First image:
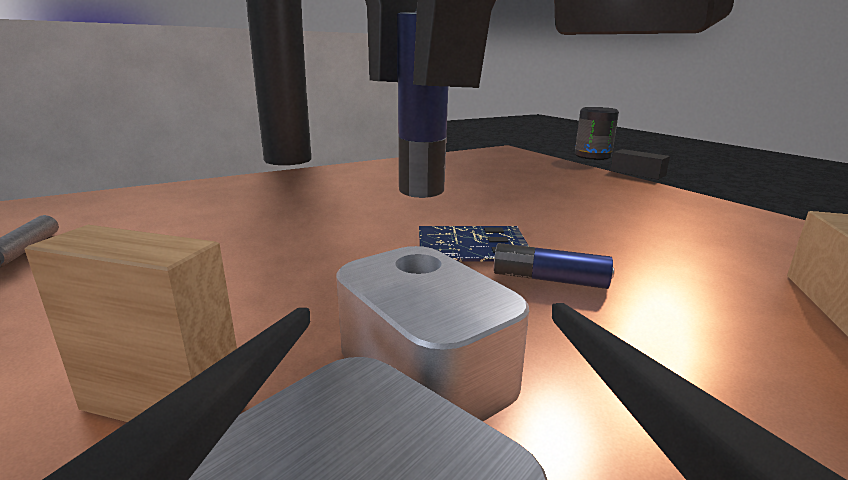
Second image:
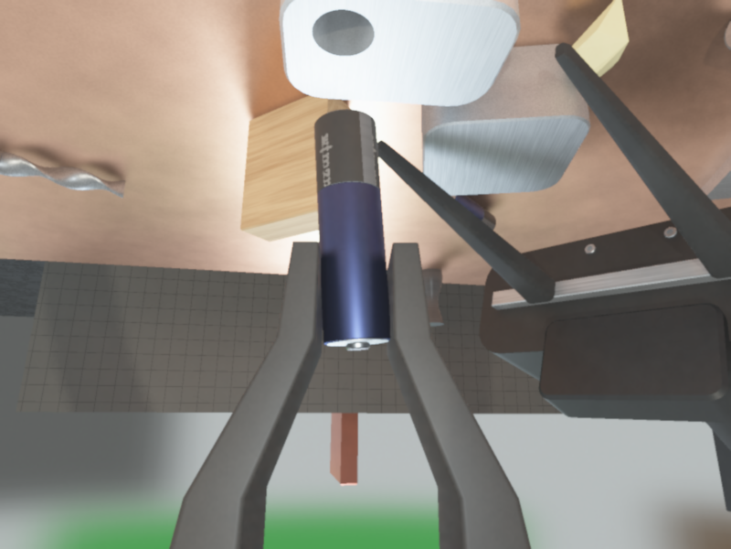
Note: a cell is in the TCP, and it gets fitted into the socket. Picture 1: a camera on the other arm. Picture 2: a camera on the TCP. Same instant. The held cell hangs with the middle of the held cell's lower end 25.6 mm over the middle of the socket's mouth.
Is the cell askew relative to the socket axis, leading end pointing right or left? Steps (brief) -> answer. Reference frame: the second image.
Leading end at [345, 125]
50 mm back along its center line: [357, 342]
If it were straight, that would be at [340, 342]
The difference has a component of 17.5 px right
At about 4.87 px/mm, that's 17.5 / 4.87 = 3.6 mm
Its tail end leans asin(3.6 / 50) = 4° that way, so its leading end points left
Answer: Left
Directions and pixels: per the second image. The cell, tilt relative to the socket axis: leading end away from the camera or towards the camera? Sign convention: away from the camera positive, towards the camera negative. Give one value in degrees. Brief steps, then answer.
If it were straight, the cell would be seen about 57° from end-on
It's seen about 60° from end-on
Its tail end leans 60 - 57 = 3° away from the camera, so its leading end points towards the camera
Answer: -3
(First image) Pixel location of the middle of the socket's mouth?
[418, 263]
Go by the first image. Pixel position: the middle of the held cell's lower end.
[421, 190]
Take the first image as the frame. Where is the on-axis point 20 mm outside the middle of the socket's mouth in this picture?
[418, 206]
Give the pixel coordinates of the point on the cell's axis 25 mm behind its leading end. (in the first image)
[422, 109]
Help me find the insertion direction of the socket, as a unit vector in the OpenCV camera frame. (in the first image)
[-0.02, 0.93, 0.37]
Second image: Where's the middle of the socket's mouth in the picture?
[343, 34]
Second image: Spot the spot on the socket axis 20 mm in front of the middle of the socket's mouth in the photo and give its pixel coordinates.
[341, 105]
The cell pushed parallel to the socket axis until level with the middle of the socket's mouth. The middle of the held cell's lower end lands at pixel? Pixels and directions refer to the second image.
[346, 33]
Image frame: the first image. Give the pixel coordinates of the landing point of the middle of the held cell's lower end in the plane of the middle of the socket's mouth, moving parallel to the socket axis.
[421, 264]
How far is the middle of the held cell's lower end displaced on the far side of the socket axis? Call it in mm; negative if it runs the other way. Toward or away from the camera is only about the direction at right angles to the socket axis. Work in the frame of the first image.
-0.4
